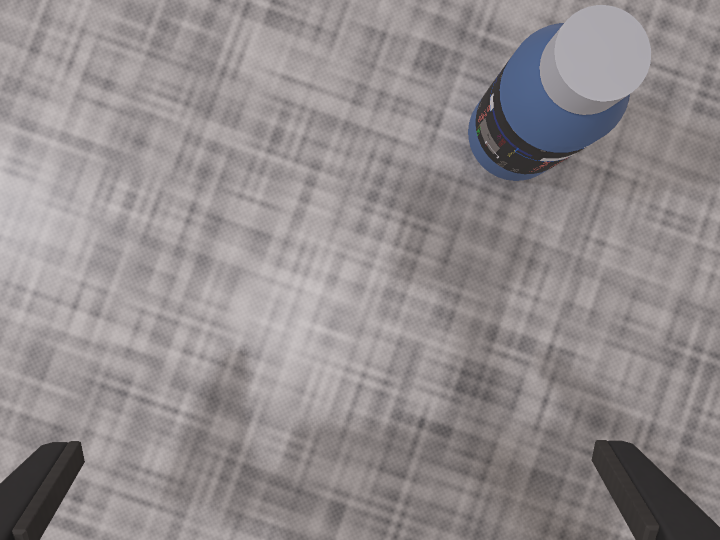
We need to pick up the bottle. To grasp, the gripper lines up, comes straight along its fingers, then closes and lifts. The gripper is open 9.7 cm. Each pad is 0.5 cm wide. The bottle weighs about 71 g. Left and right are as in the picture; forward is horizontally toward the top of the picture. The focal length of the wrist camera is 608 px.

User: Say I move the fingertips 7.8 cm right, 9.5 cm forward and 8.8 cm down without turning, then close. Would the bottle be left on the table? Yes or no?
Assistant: No
